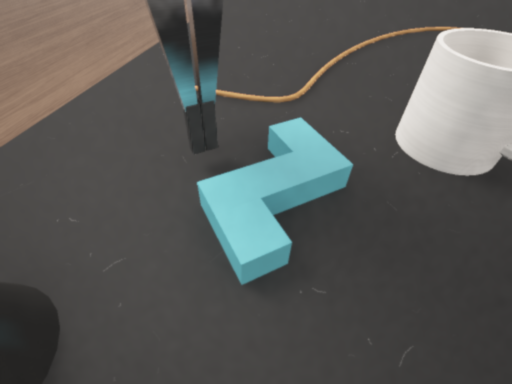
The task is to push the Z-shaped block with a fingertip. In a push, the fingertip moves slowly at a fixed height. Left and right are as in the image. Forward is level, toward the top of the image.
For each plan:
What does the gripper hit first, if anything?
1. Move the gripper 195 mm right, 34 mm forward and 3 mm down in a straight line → The Z-shaped block
